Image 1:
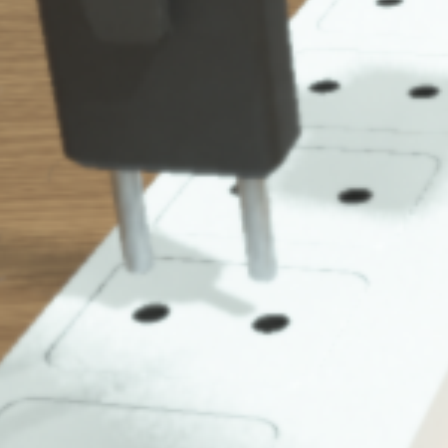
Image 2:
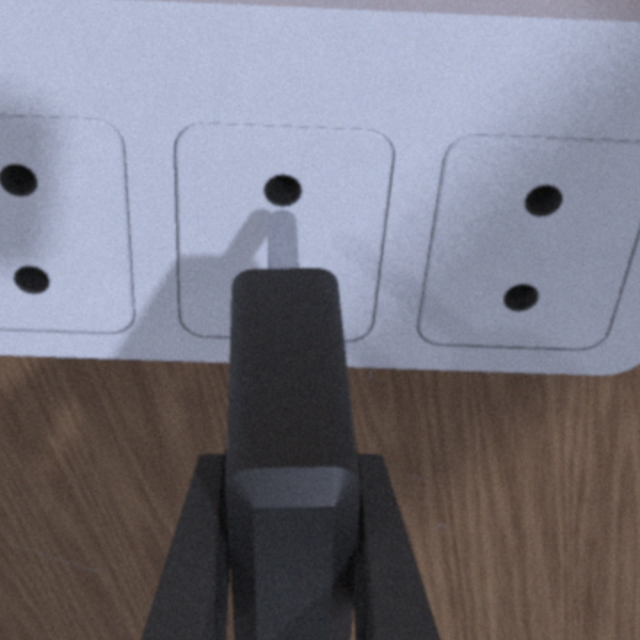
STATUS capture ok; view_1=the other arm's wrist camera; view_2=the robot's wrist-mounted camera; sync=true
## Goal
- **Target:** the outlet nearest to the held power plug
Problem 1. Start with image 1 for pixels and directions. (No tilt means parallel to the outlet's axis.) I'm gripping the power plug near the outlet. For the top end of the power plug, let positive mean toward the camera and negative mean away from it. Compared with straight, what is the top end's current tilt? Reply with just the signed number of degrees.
1.9
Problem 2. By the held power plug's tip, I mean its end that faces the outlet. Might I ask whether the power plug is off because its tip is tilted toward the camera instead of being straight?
No
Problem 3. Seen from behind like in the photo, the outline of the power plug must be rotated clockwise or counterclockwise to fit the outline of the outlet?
clockwise
